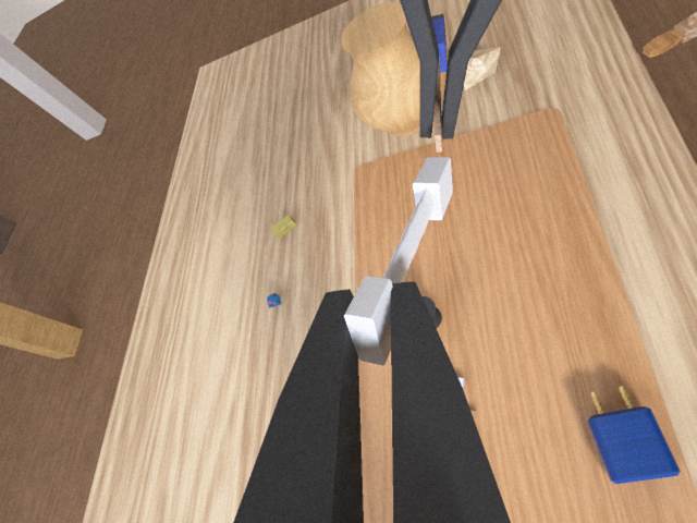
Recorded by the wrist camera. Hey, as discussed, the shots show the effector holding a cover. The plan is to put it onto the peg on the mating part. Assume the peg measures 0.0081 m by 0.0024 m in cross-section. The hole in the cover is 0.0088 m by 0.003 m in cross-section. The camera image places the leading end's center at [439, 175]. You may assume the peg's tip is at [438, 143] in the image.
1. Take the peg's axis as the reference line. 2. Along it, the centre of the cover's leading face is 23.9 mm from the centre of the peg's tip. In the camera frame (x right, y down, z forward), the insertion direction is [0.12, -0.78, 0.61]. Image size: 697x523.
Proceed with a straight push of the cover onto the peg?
Not yet. Swing the cover's rear end 14° to the right and 10° away from the viewer, pivoting on its leading end. Shift the cover 5 mm away from the viewer. Then slide it straight on.
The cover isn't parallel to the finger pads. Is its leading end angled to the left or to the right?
right
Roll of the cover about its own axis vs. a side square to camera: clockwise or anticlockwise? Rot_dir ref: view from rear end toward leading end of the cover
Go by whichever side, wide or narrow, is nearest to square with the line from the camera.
anticlockwise
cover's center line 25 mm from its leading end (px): [420, 217]
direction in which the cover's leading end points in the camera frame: [0.38, -0.65, 0.66]
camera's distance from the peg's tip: 17.6 cm
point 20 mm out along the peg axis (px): [439, 177]
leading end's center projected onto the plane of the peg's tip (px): [438, 134]
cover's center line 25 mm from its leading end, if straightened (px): [440, 227]
